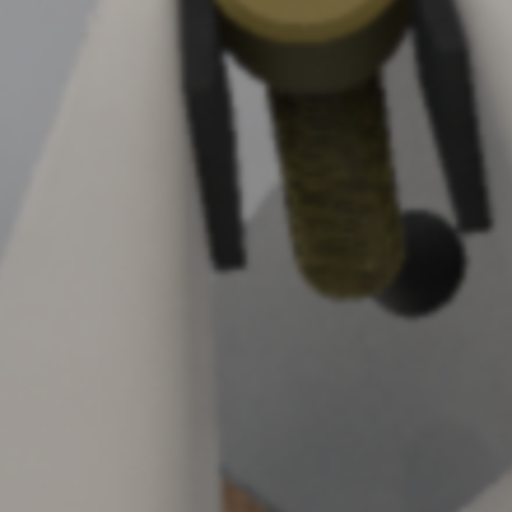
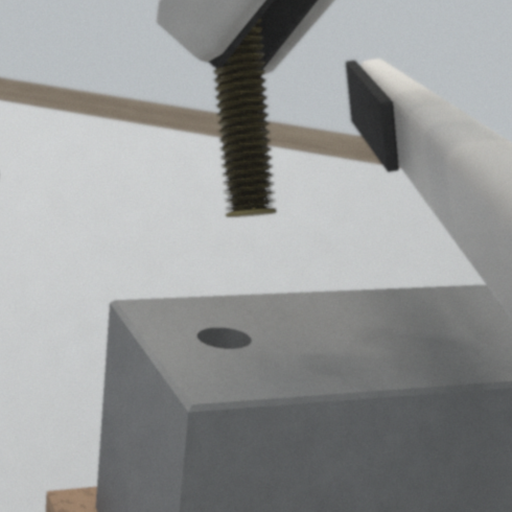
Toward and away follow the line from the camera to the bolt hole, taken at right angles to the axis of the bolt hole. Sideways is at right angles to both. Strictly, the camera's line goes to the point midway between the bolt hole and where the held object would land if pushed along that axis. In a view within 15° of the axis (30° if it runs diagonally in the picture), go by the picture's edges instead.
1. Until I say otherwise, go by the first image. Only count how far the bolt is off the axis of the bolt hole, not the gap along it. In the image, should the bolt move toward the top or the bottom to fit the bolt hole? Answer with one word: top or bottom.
top

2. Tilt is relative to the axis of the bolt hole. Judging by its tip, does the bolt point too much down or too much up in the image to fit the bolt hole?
down

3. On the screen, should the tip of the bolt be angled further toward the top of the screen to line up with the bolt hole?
Yes

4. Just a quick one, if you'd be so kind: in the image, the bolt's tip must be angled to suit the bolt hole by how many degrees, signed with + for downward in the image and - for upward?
-22°

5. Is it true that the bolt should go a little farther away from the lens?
Yes

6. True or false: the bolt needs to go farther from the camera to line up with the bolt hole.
True

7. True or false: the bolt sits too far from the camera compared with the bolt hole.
False
